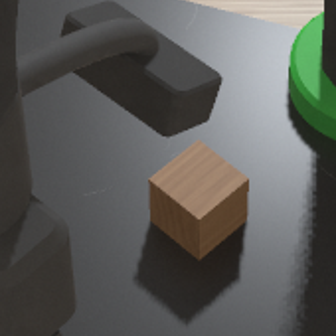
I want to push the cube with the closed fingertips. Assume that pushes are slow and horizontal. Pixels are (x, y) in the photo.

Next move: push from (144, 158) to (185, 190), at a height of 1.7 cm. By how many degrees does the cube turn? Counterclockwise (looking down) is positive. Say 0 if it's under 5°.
0
